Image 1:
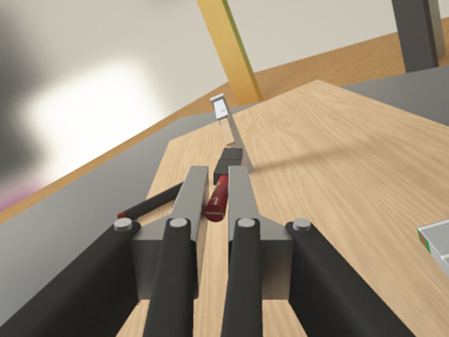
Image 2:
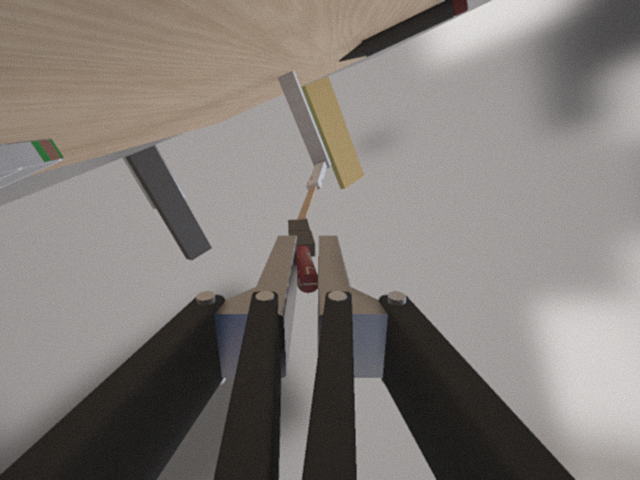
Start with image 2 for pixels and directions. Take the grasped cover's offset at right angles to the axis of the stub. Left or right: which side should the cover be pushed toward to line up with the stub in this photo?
right
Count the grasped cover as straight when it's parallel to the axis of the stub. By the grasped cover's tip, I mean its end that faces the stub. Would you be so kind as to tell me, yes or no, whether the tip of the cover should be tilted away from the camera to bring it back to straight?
No
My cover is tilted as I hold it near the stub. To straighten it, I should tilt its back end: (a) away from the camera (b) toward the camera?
a
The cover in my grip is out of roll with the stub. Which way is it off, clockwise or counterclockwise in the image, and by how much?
Clockwise, by 22°.
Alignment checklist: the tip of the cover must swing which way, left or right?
right
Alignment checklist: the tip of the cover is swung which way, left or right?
left
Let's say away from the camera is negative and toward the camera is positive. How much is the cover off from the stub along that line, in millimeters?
+1.2 mm
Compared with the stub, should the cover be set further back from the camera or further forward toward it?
Further back
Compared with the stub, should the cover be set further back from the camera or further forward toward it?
Further back
